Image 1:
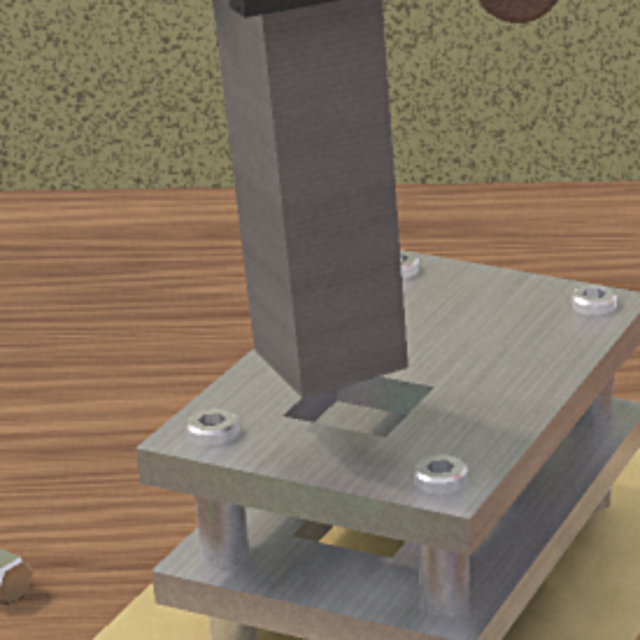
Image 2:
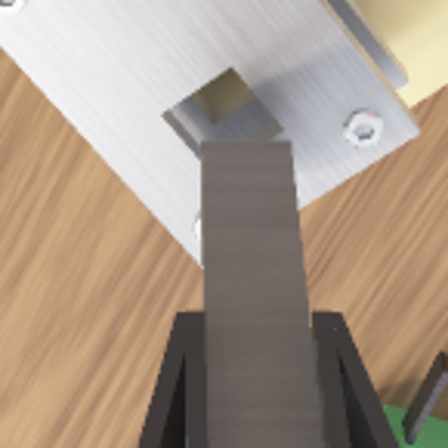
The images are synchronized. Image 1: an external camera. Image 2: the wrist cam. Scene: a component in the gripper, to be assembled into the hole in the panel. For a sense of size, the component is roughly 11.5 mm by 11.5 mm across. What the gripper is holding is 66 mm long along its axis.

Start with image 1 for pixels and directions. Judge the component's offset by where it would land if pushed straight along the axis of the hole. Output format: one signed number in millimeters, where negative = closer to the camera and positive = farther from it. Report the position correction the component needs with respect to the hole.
4.4

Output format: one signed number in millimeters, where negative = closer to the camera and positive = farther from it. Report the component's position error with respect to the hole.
-4.4

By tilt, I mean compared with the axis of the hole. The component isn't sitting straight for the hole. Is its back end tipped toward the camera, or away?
Toward

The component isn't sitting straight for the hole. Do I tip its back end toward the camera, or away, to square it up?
Away

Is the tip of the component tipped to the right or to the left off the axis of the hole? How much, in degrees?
1.6° right

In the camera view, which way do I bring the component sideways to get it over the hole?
To the right

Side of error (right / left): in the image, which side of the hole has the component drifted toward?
Left

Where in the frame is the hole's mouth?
(359, 401)

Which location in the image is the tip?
(331, 359)

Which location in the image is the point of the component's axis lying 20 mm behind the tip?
(313, 174)

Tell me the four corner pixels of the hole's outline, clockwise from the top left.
(282, 416), (334, 367), (434, 387), (386, 437)

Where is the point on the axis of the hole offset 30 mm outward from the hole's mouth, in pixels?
(344, 128)

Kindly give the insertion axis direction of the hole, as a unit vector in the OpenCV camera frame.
[-0.04, 0.85, 0.52]

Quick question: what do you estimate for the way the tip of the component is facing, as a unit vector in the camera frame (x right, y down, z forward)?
[-0.02, 0.84, 0.55]

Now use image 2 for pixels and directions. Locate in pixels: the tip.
(245, 177)

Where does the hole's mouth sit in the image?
(222, 122)

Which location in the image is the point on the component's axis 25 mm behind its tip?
(252, 292)

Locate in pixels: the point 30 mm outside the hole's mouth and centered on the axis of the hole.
(224, 244)

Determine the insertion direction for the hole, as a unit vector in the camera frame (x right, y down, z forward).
[0.01, -0.55, 0.84]

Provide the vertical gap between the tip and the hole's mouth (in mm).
7.3

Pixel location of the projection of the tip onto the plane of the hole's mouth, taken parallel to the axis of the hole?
(244, 150)

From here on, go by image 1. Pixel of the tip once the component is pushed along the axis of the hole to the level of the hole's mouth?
(335, 423)
